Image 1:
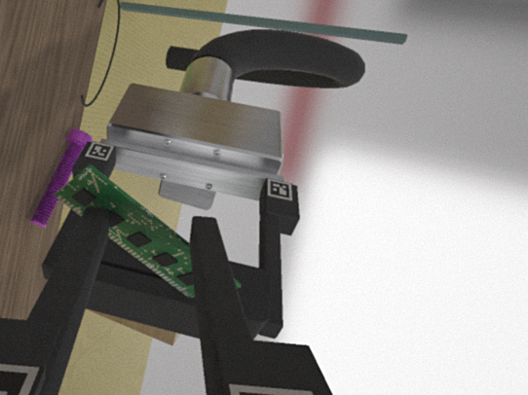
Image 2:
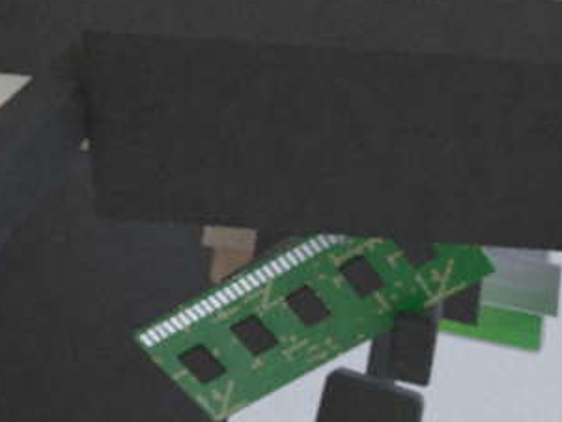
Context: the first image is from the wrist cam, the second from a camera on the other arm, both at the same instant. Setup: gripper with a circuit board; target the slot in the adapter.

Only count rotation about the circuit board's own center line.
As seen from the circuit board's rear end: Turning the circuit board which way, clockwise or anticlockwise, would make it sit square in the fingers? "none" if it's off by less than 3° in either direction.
Anticlockwise
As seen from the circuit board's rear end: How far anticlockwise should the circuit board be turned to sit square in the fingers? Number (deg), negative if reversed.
+21.2
